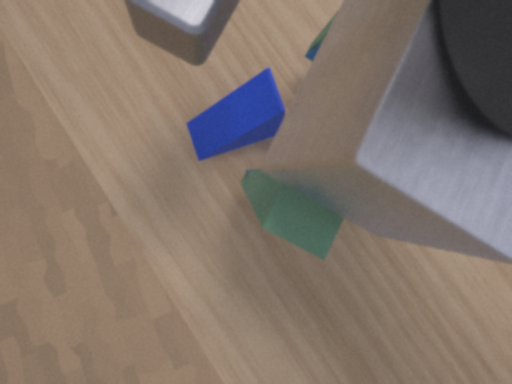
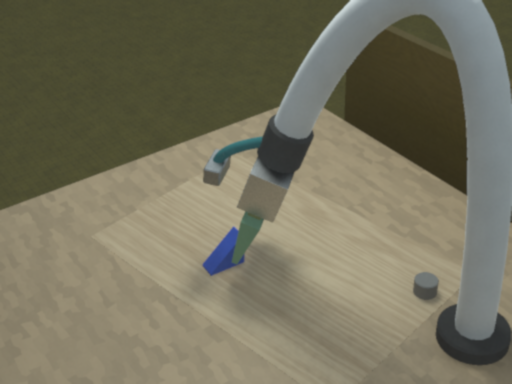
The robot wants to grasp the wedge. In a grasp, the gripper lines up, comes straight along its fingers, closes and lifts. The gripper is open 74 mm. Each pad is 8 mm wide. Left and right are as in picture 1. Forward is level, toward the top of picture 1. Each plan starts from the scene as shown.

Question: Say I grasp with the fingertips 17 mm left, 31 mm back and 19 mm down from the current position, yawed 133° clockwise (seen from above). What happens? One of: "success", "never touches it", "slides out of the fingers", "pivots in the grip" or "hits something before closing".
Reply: hits something before closing

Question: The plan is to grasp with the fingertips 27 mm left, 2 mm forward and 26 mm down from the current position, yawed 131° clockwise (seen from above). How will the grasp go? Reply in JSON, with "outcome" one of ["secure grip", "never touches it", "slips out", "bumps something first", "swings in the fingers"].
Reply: {"outcome": "secure grip"}

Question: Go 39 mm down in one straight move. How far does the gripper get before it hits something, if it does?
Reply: About 33 mm

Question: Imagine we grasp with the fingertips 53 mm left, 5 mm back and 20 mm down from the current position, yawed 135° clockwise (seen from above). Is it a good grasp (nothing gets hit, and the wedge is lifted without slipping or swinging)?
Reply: No

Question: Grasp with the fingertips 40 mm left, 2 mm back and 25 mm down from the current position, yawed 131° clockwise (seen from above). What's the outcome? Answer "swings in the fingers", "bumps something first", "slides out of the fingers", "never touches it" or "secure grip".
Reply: secure grip

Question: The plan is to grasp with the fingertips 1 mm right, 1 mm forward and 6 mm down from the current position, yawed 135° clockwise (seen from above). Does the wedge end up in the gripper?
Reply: Yes
